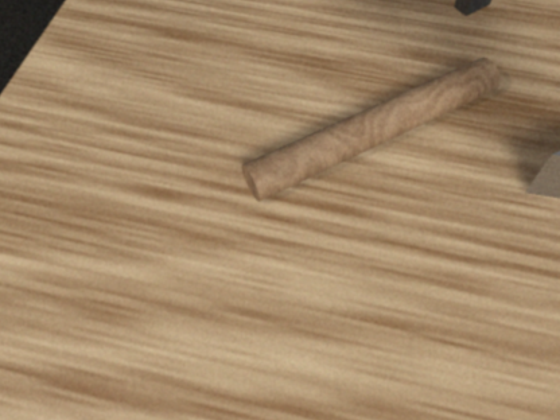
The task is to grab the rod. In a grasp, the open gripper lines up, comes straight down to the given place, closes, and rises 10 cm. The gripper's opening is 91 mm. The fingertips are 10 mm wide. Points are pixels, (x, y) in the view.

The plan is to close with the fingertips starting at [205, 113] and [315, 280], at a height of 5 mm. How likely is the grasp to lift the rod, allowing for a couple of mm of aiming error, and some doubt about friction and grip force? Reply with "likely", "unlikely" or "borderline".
likely
